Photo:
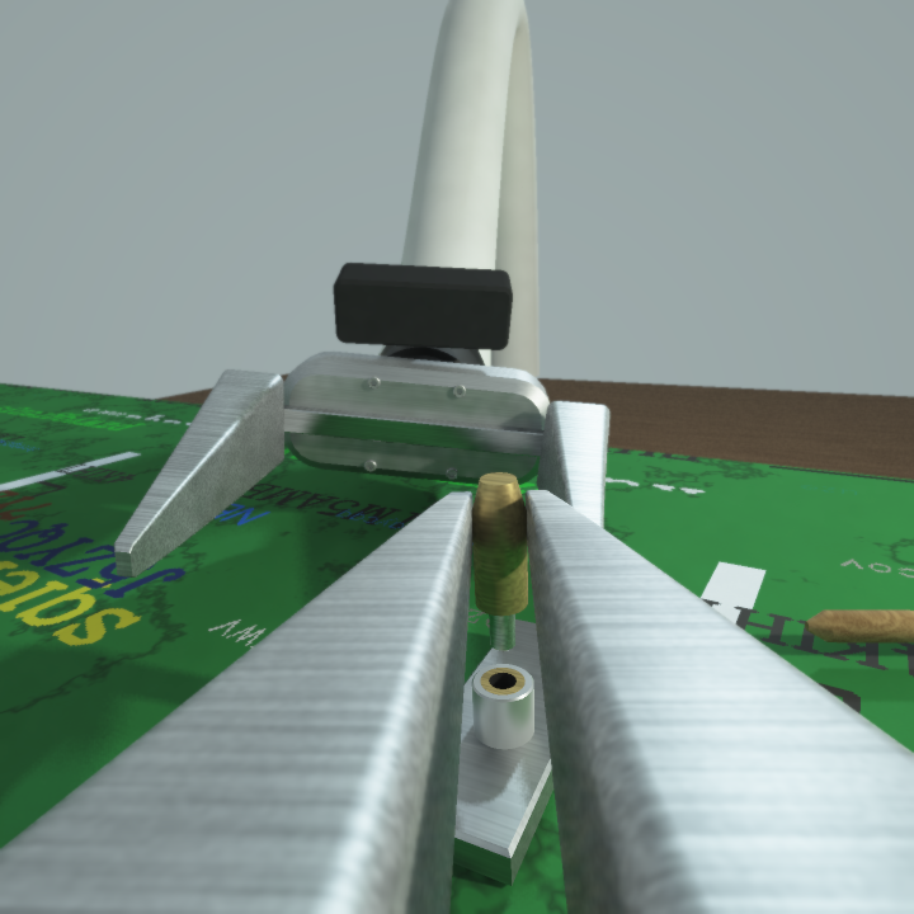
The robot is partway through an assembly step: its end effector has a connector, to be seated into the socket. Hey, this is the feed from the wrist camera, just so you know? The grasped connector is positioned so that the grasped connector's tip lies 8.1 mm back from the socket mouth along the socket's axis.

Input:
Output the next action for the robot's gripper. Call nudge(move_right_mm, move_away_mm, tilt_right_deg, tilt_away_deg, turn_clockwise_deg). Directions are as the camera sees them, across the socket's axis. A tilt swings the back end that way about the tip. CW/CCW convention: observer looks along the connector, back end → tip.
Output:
nudge(-0.2, -0.7, 0, 3, 0)
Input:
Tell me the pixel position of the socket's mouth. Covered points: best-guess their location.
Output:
[502, 680]
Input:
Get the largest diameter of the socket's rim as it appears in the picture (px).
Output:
28
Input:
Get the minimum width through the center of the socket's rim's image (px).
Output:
17
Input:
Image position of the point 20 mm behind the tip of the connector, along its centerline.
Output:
[500, 562]
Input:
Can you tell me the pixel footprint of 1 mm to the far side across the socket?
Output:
2.8
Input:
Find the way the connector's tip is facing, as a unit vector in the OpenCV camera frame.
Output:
[0.05, 0.95, 0.32]
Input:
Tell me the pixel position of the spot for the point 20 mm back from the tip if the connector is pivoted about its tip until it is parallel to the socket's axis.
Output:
[500, 560]
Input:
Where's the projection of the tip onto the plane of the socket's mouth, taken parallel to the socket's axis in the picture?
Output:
[503, 679]
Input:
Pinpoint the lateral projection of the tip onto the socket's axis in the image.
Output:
[501, 647]
